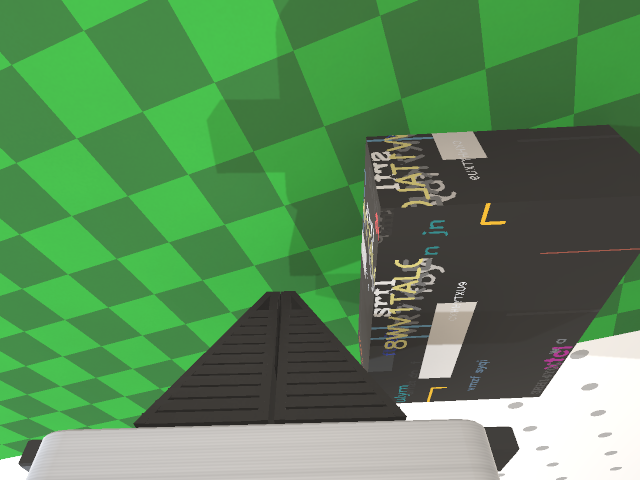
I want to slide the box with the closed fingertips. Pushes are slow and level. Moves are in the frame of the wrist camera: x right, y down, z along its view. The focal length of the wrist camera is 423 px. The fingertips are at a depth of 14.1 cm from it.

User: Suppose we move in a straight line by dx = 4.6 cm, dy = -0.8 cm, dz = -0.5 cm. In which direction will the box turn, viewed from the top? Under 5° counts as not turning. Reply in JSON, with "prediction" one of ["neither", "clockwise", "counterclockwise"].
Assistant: {"prediction": "neither"}
